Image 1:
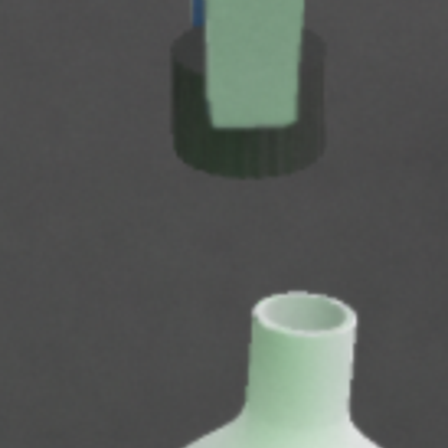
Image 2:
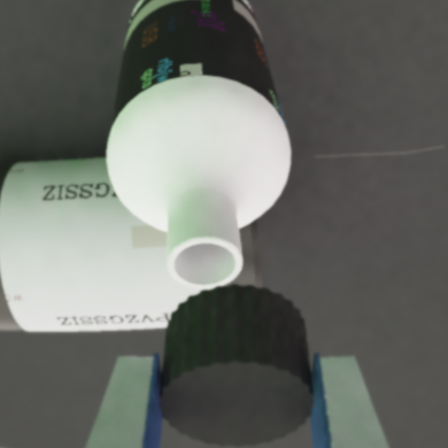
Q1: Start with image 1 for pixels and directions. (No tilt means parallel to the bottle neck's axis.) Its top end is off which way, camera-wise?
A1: Toward the camera.

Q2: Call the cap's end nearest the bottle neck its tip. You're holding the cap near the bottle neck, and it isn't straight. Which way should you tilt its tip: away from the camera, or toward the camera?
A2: toward

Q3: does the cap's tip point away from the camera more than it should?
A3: yes

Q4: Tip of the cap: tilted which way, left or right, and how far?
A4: 4° to the right

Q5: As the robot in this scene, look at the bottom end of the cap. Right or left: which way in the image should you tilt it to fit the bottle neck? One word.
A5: left

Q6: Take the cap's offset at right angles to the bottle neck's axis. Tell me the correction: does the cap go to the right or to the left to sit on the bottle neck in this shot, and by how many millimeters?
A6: To the right, 9 millimeters

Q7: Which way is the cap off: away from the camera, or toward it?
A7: away

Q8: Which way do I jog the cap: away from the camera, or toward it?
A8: toward

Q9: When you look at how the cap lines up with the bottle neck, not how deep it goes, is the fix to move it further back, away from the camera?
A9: No
